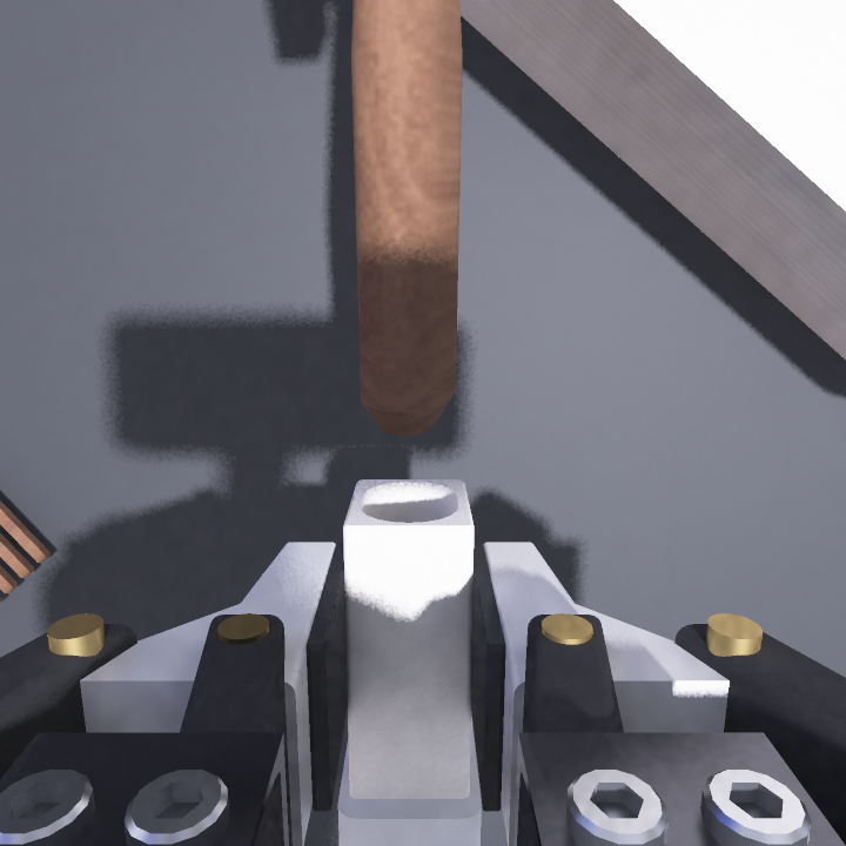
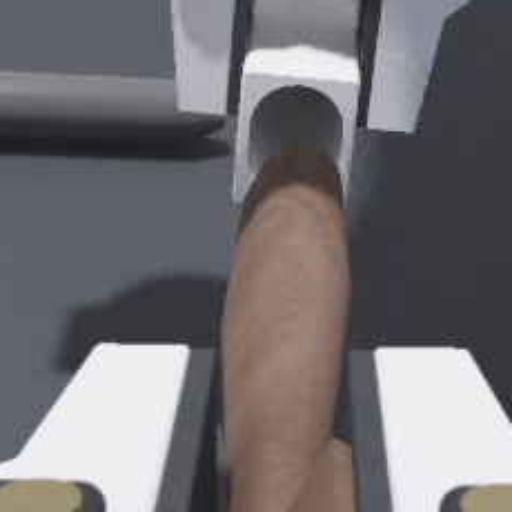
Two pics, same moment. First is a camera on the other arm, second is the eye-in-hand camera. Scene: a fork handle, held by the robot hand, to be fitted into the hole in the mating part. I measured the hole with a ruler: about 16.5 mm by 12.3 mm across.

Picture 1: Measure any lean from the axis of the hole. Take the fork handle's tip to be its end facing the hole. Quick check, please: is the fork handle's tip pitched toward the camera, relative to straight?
No

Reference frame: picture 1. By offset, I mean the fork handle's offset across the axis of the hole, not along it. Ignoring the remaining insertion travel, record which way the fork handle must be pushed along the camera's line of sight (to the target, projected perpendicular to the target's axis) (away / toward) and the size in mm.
Toward, 2 mm

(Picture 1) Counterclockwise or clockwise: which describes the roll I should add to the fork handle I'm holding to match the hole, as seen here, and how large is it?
Counterclockwise, 24°.

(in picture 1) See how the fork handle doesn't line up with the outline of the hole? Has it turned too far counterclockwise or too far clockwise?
clockwise
